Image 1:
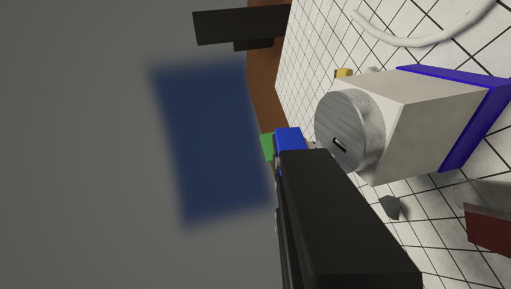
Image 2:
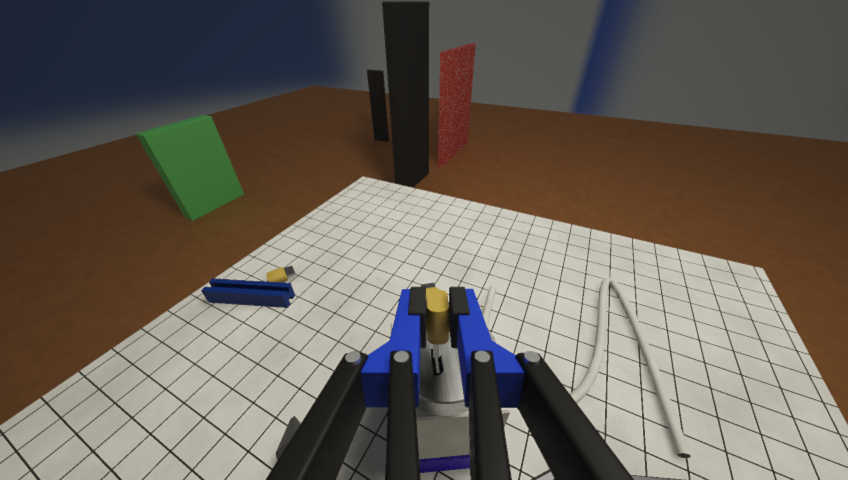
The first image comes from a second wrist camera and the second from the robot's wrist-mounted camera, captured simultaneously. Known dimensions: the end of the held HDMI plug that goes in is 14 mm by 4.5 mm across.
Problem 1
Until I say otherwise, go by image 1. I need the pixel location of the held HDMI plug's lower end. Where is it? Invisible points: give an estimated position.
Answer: [321, 148]
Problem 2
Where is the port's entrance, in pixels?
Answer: [339, 144]
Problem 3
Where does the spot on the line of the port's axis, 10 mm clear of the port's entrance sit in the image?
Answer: [325, 147]
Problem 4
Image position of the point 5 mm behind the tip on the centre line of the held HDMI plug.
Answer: [313, 148]
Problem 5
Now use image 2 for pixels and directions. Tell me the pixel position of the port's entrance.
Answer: [436, 361]
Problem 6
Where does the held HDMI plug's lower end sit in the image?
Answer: [437, 346]
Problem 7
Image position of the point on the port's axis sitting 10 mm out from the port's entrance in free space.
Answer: [437, 350]
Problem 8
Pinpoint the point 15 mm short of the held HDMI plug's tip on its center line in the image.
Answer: [437, 321]
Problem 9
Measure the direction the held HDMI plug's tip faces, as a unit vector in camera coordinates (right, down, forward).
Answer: [0.02, 0.91, 0.42]
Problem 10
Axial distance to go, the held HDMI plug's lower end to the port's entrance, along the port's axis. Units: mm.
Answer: 13.0 mm
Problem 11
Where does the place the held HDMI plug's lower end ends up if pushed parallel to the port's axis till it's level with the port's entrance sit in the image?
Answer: [437, 361]
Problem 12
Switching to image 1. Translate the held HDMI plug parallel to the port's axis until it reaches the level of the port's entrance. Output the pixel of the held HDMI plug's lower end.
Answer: [339, 144]
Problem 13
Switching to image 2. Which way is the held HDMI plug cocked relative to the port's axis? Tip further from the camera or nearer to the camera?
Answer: Nearer
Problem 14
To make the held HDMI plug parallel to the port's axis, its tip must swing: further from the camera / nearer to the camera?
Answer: Further
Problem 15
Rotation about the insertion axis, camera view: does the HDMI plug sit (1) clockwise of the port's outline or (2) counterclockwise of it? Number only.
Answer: 1
